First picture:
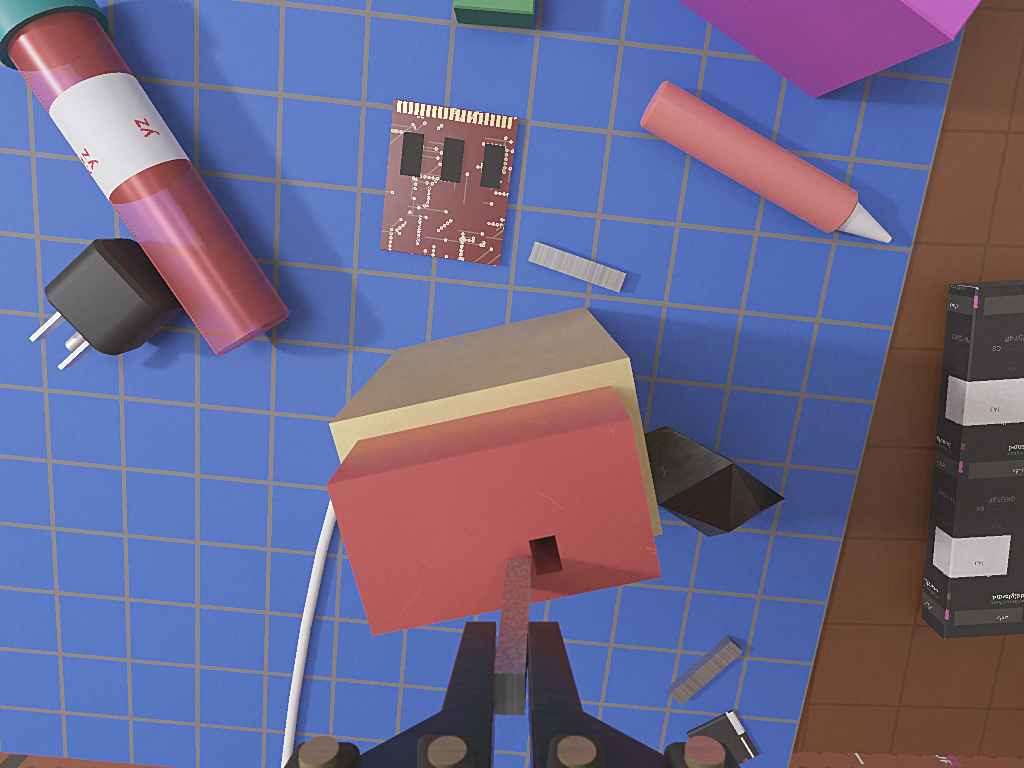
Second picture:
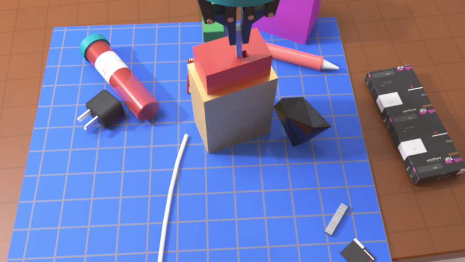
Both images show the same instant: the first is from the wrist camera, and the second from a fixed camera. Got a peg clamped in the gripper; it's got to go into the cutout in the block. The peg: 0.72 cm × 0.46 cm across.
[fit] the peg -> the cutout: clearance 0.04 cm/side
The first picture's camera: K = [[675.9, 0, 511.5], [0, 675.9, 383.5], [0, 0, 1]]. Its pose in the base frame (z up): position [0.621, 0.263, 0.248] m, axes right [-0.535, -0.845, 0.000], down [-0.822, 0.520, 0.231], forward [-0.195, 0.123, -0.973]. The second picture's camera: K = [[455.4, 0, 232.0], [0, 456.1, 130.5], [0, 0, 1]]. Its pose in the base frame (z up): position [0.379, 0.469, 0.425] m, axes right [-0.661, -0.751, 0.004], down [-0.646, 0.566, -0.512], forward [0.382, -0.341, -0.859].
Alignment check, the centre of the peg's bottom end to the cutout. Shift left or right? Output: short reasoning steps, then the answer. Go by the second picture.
Tip at [239, 55], cutout at [244, 54]
Gap along the axis ≈ 2.5 mm
Pushed straight in, it lands at [239, 57]
Its miss has a component of 5.5 px left
Scale that way ≈ 1.17 px/mm
Offset = 5.5 / 1.17 = 4.7 mm
Final answer: Right
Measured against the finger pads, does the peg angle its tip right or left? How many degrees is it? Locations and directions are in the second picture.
Right, 3 deg
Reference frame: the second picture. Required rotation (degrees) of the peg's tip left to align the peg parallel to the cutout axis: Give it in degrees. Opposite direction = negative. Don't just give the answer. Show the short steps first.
Tip at [239, 55]
30 mm back along its center line: [237, 31]
If it were straight, that would be at [239, 30]
The difference has a component of 1.9 px left
At about 1.27 px/mm, that's 1.9 / 1.27 = 1.5 mm
Its rear end leans asin(1.5 / 30) = 3° that way, so its tip points right
Final answer: 3
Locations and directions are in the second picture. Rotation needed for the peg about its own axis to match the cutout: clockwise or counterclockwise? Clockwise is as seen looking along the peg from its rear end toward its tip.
Counterclockwise
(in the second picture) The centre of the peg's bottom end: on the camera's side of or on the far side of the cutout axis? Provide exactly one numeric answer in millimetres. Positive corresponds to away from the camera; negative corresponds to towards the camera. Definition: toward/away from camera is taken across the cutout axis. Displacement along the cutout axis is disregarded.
-3.7
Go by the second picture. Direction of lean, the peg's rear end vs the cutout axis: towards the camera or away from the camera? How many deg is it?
Towards, 1 deg
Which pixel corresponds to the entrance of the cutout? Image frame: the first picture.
[545, 555]
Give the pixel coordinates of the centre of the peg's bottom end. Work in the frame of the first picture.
[519, 574]
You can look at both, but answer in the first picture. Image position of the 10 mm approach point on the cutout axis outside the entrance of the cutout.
[548, 581]
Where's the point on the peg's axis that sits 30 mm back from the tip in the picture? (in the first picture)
[511, 674]
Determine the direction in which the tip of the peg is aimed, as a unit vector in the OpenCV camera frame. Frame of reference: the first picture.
[0.05, -0.24, 0.97]
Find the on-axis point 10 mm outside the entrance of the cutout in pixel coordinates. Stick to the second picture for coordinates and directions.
[244, 46]
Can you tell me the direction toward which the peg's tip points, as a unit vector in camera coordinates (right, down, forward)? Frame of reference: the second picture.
[0.05, 0.49, 0.87]
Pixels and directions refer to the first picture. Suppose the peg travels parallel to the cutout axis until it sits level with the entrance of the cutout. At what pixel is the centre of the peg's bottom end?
[519, 568]
